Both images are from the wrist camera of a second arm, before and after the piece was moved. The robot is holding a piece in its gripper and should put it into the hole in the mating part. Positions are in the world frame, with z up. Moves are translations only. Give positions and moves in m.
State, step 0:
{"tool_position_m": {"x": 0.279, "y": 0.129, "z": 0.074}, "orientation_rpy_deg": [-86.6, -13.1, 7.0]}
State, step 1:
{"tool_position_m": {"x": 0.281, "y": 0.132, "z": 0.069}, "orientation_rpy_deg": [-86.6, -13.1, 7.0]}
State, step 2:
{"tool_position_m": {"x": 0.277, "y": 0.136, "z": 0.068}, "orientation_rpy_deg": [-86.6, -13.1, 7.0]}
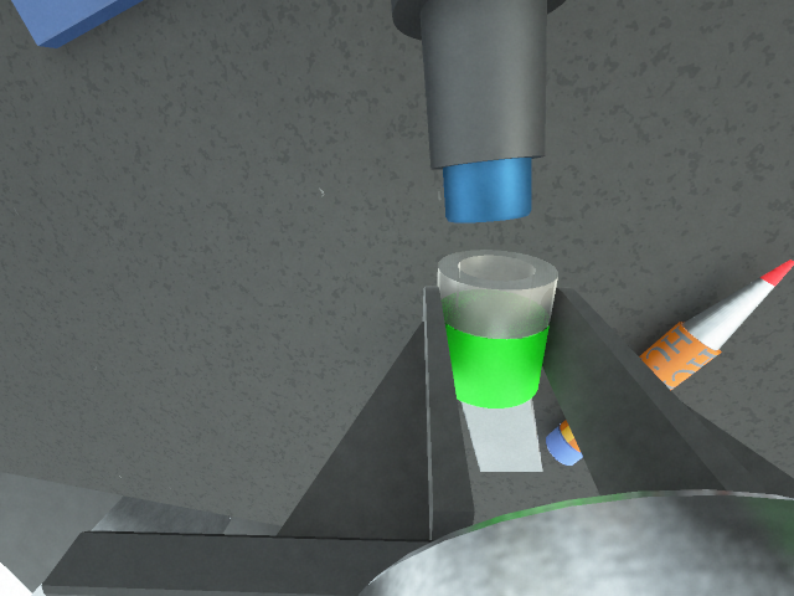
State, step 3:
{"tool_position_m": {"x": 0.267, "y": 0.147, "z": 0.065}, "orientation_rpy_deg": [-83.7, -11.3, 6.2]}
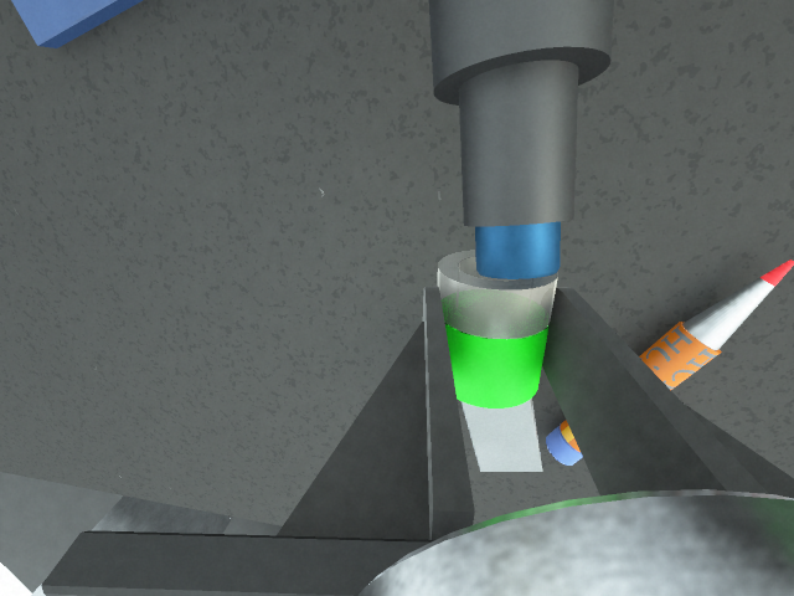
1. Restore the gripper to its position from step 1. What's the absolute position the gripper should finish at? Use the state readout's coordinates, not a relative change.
{"x": 0.281, "y": 0.132, "z": 0.069}
